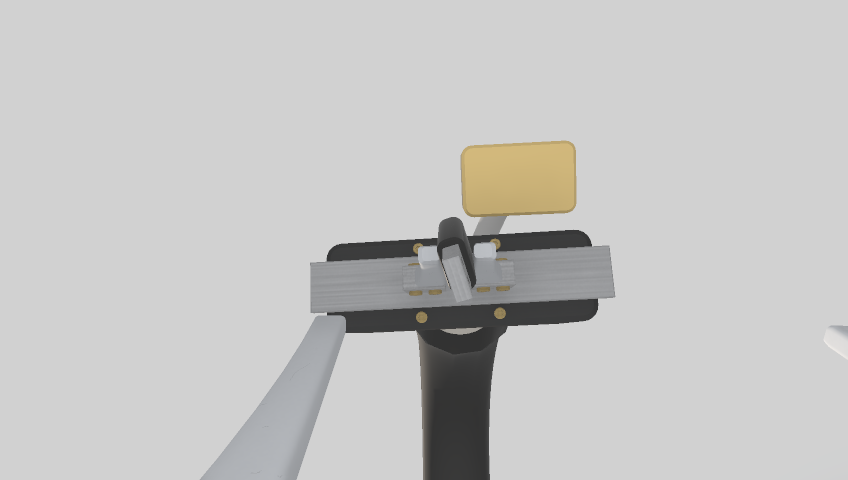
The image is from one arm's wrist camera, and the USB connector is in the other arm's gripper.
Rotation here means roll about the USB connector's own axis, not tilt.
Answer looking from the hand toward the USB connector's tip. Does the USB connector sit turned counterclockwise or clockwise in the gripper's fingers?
Clockwise
